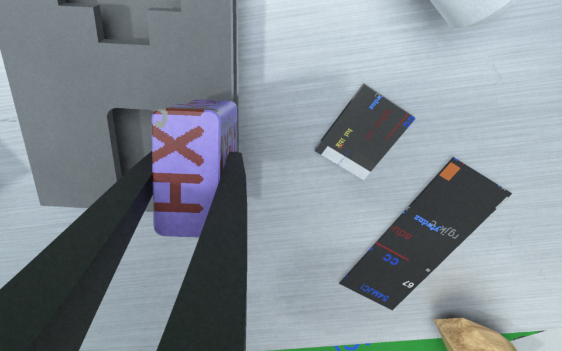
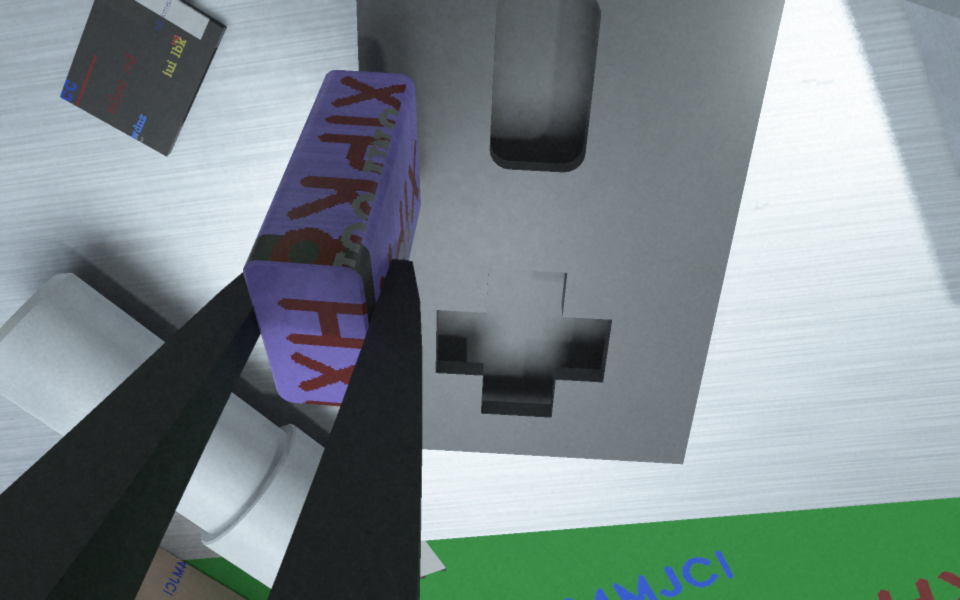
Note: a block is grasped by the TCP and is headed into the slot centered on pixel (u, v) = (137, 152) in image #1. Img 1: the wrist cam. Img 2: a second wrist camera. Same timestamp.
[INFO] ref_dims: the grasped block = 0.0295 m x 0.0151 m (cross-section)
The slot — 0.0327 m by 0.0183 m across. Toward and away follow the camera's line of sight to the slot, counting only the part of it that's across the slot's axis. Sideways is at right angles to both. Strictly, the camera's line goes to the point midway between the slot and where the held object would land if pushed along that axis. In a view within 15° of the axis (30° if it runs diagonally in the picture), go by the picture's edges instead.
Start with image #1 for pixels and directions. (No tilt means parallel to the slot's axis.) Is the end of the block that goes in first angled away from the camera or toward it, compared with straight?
away
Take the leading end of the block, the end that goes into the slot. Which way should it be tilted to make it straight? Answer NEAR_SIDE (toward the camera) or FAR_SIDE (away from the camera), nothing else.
NEAR_SIDE
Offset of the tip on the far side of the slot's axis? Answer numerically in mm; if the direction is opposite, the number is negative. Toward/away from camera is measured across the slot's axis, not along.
-22.4
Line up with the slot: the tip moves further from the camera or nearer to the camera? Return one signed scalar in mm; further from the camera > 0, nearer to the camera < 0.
22.4
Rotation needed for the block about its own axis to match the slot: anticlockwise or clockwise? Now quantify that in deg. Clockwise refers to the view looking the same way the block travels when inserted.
0 degrees
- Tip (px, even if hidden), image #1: [213, 146]
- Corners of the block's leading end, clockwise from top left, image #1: [191, 100], [236, 102], [234, 189], [190, 188]
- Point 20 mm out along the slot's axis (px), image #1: [117, 180]
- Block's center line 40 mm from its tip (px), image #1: [190, 170]
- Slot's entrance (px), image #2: [542, 85]
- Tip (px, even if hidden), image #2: [376, 145]
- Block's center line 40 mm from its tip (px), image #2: [325, 312]
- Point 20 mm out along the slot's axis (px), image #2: [547, 116]
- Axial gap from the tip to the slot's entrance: 11.0 mm
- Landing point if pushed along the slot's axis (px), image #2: [385, 127]
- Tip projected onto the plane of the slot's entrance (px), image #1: [218, 132]
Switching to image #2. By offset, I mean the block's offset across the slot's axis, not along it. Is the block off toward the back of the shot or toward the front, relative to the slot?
Toward the back
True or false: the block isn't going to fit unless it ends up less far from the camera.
True
